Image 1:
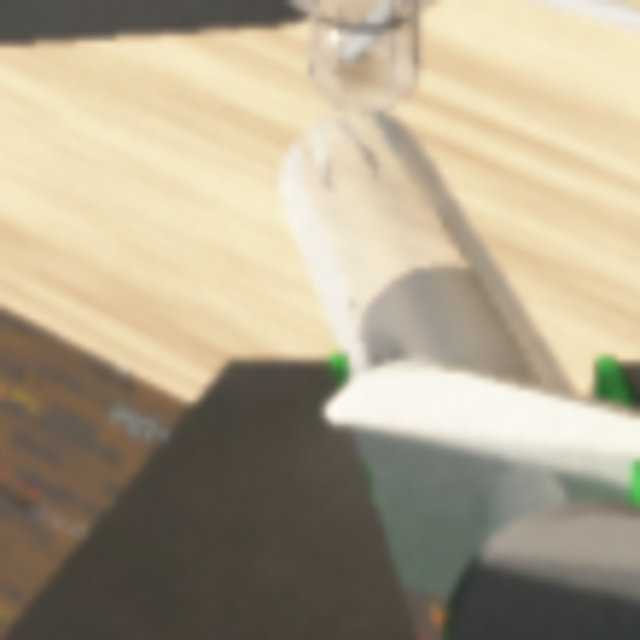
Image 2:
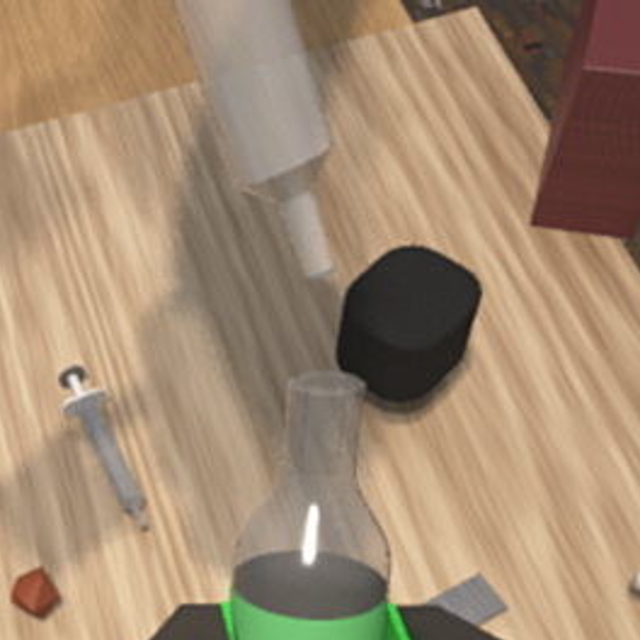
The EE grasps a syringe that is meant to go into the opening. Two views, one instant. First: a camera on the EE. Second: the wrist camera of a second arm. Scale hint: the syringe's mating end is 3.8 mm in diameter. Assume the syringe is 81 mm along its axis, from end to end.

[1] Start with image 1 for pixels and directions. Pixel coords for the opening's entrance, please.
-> (364, 73)

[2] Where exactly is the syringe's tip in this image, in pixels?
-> (332, 137)

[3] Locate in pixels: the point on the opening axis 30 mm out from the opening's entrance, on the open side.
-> (357, 336)

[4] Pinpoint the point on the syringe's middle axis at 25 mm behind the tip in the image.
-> (387, 244)

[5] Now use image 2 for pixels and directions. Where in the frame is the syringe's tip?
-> (320, 275)

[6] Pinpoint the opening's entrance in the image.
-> (326, 380)

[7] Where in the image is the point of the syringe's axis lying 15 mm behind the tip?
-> (272, 129)

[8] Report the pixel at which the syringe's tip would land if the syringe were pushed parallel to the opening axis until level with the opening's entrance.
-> (311, 388)

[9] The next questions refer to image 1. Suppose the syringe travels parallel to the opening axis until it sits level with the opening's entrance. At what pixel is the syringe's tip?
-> (336, 41)

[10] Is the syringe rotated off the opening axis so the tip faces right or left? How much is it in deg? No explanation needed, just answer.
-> 8.4° left

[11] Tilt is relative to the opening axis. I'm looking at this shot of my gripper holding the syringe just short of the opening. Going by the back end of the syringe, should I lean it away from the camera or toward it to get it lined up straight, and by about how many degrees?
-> Away from the camera, 21.0°

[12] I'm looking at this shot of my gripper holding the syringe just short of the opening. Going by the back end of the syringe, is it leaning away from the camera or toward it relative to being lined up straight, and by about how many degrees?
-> Toward the camera, 21.0°

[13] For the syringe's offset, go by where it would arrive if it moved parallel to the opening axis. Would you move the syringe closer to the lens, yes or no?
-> No

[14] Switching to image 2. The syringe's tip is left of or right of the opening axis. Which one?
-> Left

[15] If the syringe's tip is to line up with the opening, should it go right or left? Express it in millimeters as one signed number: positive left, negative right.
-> -2
